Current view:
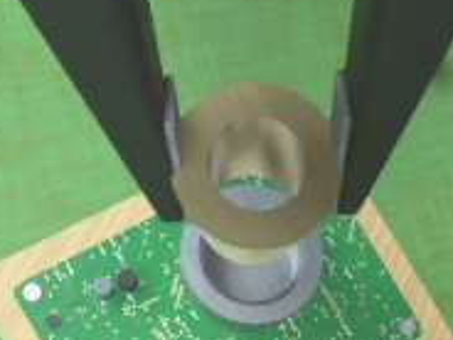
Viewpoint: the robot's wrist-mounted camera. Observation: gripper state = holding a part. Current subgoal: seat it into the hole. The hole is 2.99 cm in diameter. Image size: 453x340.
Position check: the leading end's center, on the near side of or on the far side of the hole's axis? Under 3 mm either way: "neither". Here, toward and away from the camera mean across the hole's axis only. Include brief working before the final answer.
Leading end at (251, 213), hole at (253, 252)
Gap along the axis ≈ 23.6 mm
Pushed straight in, it lands at (242, 241)
Its miss has a component of 6.8 px to the far side
Scale that way ≈ 3.06 px/mm
Offset = 6.8 / 3.06 = 2.2 mm
Answer: neither
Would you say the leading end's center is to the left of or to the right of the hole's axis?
left
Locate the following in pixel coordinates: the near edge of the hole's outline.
(237, 296)
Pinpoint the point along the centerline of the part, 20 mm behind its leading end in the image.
(255, 183)
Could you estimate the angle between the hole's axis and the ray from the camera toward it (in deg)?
19
